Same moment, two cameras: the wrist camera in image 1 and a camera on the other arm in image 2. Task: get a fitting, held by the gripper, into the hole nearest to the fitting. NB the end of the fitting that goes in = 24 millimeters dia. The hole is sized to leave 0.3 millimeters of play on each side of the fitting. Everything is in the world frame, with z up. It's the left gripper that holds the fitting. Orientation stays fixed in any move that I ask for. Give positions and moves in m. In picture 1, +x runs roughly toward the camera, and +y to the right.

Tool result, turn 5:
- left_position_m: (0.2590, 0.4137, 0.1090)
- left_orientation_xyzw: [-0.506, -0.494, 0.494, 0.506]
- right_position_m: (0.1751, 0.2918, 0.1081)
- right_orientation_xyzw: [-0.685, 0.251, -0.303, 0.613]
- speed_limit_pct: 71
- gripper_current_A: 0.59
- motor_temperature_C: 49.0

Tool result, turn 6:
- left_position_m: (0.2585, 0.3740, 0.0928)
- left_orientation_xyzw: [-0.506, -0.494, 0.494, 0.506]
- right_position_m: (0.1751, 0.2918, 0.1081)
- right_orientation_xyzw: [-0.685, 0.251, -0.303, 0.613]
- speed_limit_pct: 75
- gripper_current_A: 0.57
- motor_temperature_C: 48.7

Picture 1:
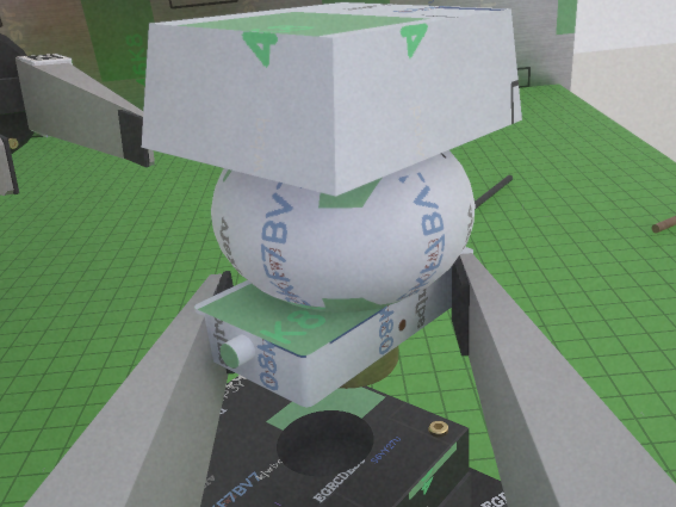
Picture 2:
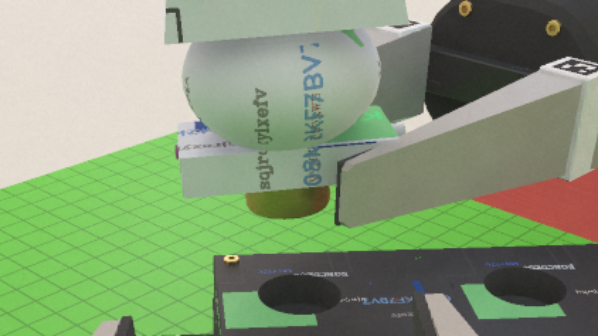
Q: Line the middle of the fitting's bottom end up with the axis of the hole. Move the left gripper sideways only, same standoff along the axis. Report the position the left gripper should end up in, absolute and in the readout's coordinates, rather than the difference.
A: (0.2563, 0.3665, 0.0928)
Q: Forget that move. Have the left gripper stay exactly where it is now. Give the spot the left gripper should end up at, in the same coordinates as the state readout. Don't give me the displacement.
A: (0.2585, 0.3740, 0.0928)
